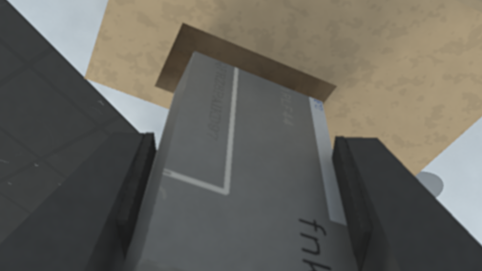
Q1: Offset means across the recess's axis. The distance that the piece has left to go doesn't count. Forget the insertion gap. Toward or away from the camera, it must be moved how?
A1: Toward the camera
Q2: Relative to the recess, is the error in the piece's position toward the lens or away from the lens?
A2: Away from the lens
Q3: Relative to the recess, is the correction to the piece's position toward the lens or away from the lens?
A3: Toward the lens
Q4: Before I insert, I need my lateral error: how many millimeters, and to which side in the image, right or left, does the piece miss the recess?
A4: 0.8 mm, right
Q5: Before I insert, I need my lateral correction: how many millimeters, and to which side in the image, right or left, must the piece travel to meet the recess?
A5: 0.8 mm, left
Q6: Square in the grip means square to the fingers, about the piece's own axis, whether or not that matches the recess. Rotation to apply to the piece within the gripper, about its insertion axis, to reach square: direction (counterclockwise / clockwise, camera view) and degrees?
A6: counterclockwise, 25°
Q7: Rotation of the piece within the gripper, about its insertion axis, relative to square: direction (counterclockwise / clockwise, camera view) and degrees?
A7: clockwise, 25°
